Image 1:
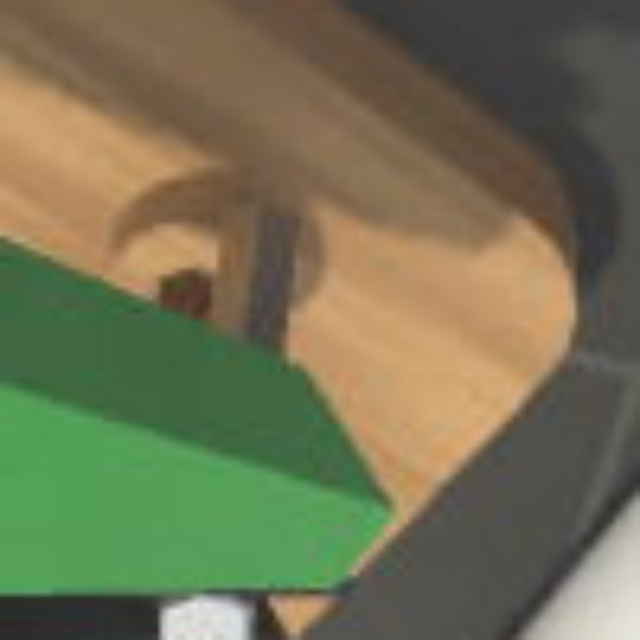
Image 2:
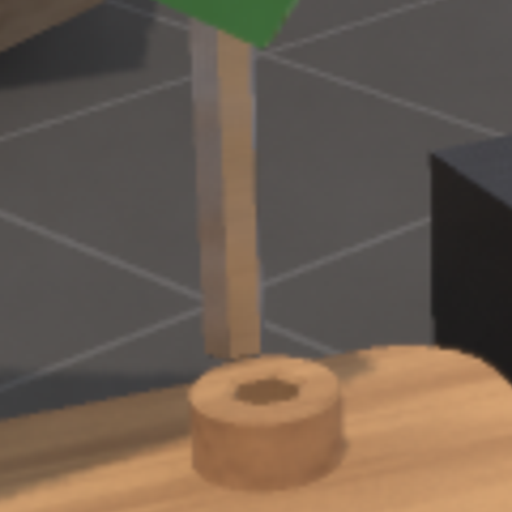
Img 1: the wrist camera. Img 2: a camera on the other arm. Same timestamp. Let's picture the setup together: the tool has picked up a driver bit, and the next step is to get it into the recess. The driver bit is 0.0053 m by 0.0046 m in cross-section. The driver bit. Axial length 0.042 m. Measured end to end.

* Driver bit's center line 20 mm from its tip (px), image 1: (238, 400)
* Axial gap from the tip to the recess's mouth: 0.2 mm
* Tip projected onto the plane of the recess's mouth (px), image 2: (234, 351)
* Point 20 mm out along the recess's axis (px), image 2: (258, 158)
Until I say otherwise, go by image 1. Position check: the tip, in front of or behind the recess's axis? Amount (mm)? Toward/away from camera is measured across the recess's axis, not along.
6.8 mm in front
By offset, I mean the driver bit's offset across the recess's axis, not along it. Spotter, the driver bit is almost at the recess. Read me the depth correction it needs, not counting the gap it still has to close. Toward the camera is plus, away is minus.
-6.8 mm
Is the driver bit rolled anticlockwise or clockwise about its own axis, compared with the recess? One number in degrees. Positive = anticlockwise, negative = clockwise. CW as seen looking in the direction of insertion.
+5
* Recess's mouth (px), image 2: (265, 386)
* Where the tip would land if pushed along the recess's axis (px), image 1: (264, 229)
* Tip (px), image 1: (263, 231)
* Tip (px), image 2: (234, 349)
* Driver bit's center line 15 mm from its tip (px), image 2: (227, 181)
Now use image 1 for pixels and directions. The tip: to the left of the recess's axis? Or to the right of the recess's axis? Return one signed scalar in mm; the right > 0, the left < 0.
+3.2
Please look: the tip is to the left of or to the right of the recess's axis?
Right
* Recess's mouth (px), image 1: (197, 307)
